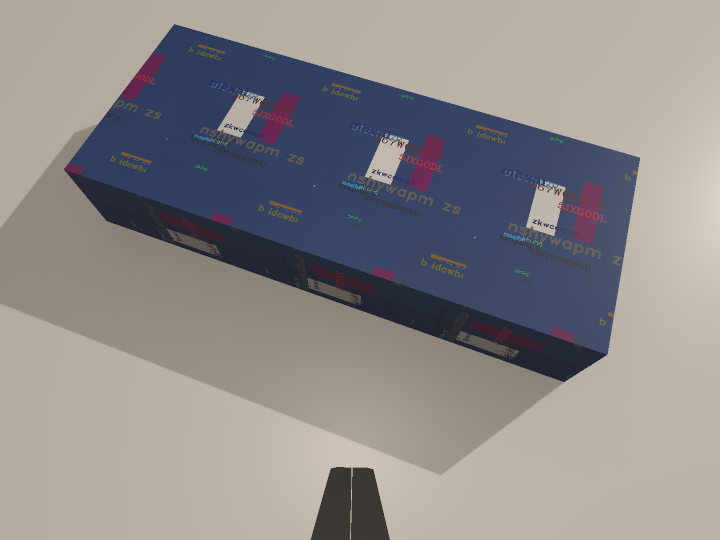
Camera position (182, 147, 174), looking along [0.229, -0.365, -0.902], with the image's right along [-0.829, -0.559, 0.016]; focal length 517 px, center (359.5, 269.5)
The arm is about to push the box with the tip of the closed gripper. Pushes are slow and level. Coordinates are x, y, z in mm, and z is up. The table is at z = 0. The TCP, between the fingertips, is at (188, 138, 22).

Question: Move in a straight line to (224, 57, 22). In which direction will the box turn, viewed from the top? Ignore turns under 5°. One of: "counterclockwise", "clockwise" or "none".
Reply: counterclockwise
